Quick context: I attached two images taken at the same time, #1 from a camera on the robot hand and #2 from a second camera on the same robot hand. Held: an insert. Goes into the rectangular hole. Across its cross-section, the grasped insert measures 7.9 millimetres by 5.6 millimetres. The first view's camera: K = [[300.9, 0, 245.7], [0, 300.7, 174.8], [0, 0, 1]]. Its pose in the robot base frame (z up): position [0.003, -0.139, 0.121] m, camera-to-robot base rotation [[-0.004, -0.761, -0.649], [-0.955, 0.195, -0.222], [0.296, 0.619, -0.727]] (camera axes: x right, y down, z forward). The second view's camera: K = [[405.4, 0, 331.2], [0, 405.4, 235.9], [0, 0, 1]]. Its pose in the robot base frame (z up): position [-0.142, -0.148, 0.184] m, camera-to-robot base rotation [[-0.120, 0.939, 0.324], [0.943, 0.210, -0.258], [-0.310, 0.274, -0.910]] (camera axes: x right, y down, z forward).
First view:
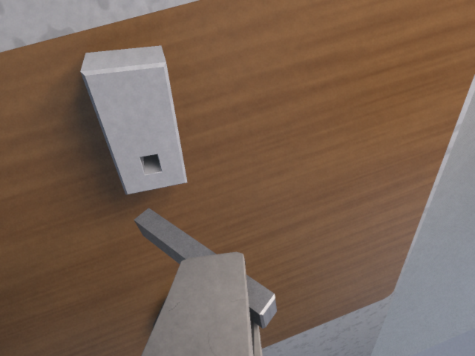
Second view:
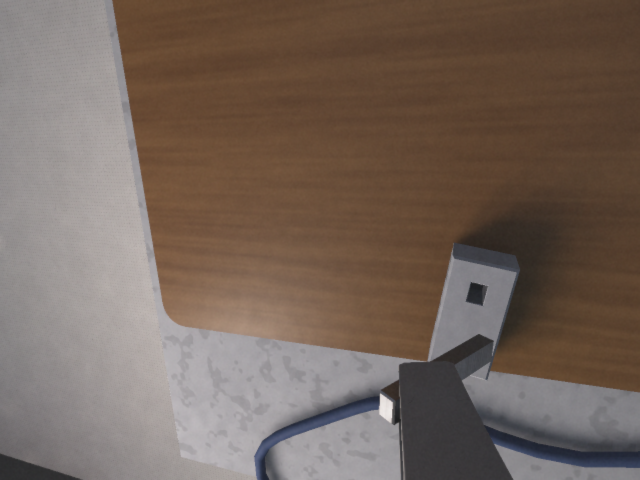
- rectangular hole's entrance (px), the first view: [151, 164]
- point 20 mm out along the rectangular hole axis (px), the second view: [477, 315]

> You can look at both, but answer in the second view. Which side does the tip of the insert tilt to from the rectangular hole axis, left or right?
right
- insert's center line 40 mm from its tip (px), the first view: [243, 292]

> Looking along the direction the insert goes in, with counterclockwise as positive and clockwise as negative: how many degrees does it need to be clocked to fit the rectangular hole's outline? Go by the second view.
-7°
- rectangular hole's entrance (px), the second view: [477, 293]
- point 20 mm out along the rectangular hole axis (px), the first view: [154, 198]

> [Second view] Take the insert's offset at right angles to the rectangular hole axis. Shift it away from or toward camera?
Toward

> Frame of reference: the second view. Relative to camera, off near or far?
Far
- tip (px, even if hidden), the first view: [144, 221]
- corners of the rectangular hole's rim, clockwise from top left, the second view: [471, 282], [488, 286], [482, 305], [466, 301]
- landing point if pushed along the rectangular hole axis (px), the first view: [140, 158]
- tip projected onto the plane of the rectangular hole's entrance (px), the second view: [482, 304]

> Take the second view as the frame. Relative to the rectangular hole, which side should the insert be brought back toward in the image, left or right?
Left

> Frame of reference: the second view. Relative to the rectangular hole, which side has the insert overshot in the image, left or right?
Right
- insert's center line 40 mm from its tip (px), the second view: [406, 395]
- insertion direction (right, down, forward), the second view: [0.31, -0.27, 0.91]
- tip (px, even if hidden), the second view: [485, 346]
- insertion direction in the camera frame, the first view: [-0.30, -0.62, 0.73]

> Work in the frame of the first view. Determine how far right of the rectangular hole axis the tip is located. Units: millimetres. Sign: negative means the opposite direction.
-3.8

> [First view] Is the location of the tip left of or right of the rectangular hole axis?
left

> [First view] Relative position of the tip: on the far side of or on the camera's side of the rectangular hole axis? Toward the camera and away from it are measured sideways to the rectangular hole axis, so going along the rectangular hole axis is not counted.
camera's side

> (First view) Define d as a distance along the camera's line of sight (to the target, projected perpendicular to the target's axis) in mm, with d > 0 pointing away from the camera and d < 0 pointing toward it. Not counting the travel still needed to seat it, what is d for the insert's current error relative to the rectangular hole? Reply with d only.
-3.5
